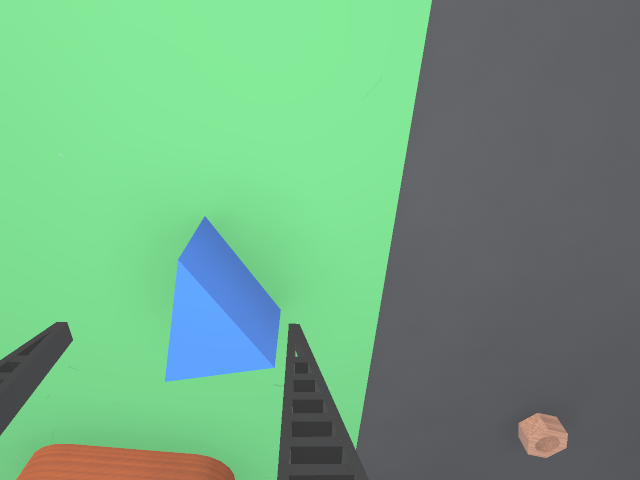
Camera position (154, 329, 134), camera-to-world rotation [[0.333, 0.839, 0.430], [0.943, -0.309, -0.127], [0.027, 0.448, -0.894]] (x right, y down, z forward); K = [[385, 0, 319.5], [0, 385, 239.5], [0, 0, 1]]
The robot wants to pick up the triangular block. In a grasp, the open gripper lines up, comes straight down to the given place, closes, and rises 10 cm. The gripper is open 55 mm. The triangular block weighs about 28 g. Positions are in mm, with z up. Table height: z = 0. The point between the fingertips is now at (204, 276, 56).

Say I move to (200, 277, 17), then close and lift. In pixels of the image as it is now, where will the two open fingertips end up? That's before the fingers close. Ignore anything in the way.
(131, 245) and (293, 247)

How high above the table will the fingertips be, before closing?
17 mm

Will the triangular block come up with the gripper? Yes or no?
Yes
